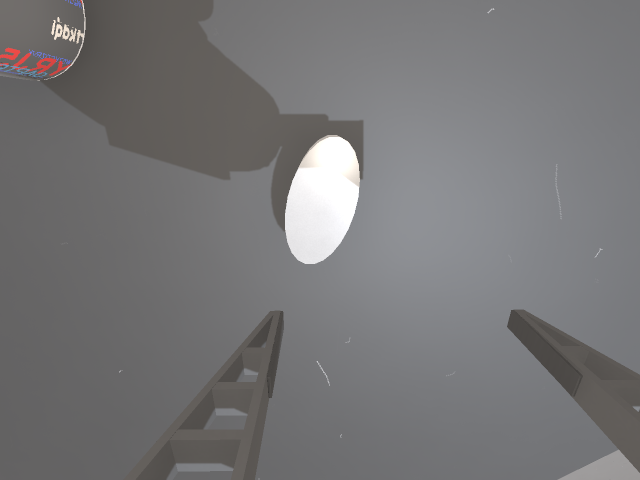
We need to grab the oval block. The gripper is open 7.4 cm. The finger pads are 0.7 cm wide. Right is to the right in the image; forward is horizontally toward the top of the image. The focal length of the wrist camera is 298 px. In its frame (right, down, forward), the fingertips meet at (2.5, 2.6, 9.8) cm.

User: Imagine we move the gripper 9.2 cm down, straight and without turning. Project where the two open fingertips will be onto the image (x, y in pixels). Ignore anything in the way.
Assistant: (300, 228) and (420, 228)

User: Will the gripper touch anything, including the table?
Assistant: Yes

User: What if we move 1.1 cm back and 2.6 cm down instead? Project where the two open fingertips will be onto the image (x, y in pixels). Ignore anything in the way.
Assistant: (291, 302) and (466, 301)

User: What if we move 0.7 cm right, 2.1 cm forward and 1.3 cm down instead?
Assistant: (306, 243) and (521, 242)

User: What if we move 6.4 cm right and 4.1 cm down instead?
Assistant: (433, 265) and (596, 264)
